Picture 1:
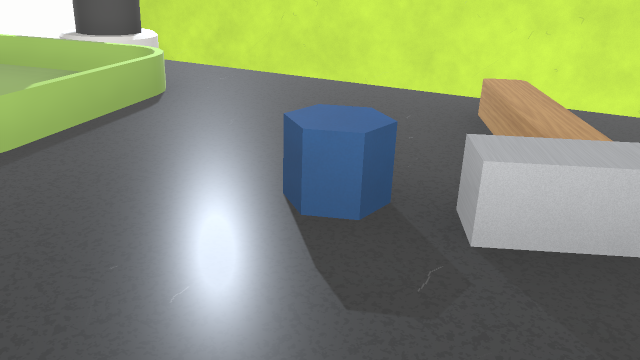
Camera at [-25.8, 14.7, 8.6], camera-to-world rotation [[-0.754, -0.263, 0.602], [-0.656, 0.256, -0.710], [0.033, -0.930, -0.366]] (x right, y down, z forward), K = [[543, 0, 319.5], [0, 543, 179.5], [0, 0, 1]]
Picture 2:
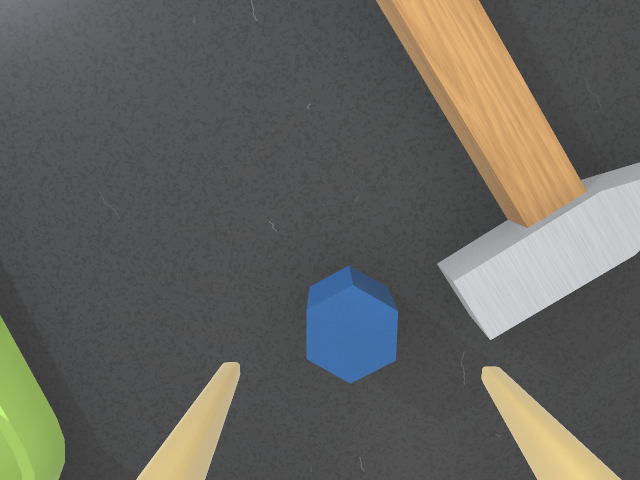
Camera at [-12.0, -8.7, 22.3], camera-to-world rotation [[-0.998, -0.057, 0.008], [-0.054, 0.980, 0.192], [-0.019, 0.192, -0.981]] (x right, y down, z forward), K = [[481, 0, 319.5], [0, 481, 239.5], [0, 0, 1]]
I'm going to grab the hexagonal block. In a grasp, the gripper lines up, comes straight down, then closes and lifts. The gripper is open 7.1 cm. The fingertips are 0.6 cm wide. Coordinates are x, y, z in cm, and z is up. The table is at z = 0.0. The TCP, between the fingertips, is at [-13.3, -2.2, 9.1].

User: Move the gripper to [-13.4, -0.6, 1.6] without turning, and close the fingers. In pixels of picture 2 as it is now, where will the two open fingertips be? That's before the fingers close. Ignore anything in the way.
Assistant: [270, 327] and [427, 330]

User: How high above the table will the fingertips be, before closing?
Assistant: 1.6 cm

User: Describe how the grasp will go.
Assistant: It's held firmly, and lifts cleanly.

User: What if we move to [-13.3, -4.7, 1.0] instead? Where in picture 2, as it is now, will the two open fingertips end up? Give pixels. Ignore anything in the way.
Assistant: [273, 238] and [432, 240]
